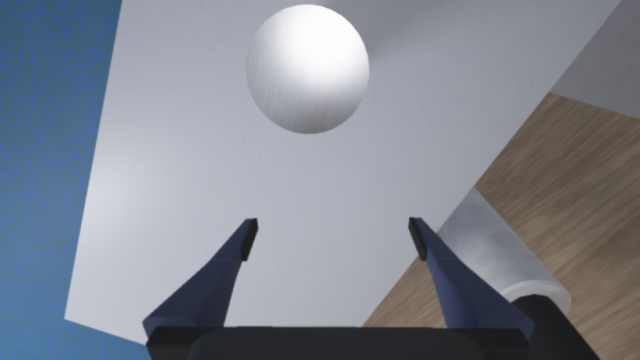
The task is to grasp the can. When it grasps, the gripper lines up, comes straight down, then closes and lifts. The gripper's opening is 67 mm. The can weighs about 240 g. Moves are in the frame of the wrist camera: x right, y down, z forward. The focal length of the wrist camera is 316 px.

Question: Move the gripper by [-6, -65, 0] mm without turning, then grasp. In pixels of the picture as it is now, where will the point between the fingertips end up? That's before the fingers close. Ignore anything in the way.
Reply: [318, 78]

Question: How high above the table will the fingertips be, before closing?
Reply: 129 mm

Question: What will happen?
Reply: It's held firmly, and lifts cleanly.

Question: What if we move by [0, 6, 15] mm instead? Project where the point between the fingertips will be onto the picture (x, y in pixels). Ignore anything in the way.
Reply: [331, 229]

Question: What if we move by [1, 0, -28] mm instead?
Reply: [337, 233]

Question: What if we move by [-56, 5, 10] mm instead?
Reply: [214, 230]

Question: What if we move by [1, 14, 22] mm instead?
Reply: [332, 244]

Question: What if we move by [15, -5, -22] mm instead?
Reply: [373, 217]

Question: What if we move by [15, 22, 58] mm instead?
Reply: [352, 244]

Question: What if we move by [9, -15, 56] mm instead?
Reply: [343, 186]

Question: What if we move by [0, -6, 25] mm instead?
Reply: [330, 205]
